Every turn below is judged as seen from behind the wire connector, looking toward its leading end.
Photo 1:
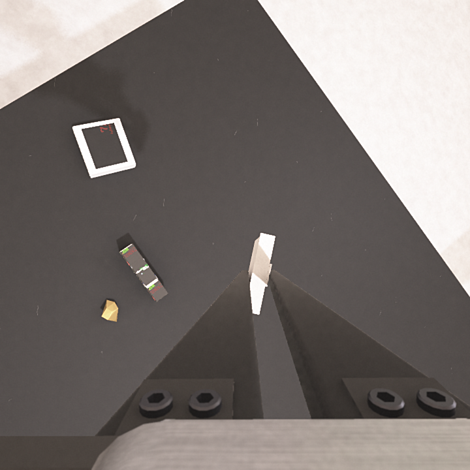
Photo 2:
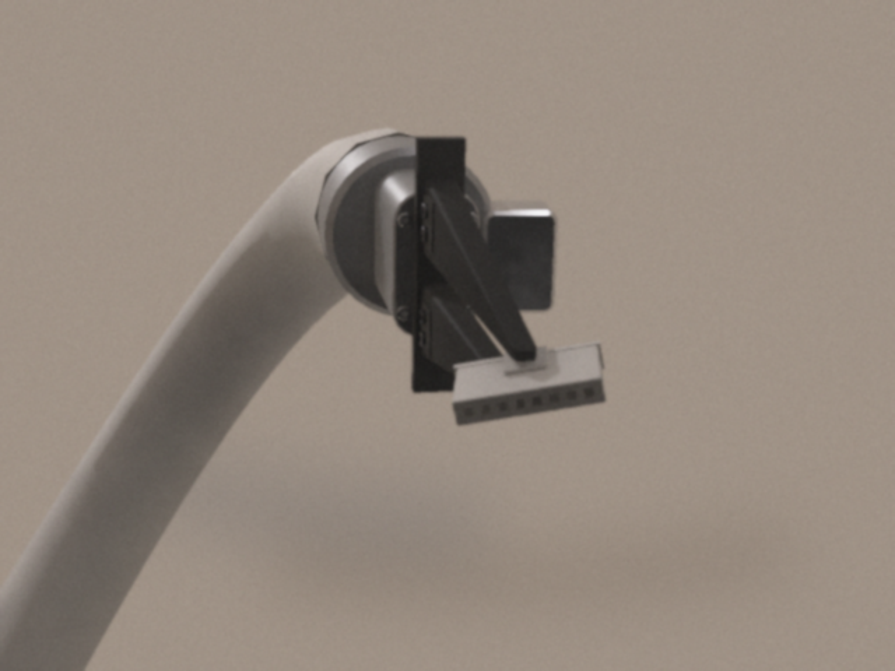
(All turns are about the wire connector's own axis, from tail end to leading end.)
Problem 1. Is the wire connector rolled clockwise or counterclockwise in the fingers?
clockwise
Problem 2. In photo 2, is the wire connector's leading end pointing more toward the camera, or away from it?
toward
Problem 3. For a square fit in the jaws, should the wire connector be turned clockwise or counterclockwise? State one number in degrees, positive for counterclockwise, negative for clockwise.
+13
